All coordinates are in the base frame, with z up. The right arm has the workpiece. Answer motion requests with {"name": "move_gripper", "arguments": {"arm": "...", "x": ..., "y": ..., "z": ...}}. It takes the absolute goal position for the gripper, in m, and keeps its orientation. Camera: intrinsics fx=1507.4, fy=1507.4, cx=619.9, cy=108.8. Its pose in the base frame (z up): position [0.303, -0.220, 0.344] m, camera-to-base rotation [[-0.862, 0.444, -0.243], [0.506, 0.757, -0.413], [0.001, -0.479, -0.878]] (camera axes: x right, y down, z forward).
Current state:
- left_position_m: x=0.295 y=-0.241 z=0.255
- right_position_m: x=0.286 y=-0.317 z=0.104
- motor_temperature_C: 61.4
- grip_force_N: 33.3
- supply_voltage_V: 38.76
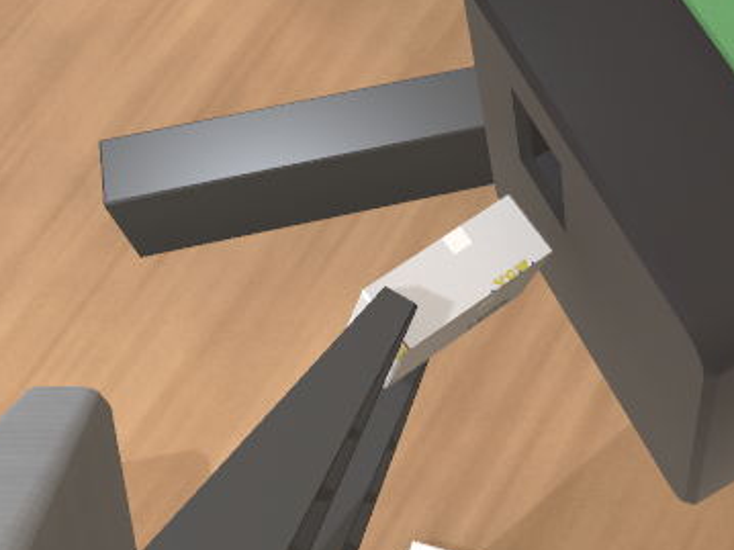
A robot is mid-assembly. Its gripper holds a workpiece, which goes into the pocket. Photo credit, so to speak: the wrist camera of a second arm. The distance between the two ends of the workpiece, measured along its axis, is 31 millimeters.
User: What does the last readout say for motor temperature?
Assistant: 61.4 C
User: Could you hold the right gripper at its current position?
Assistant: {"name": "move_gripper", "arguments": {"arm": "right", "x": 0.286, "y": -0.317, "z": 0.104}}
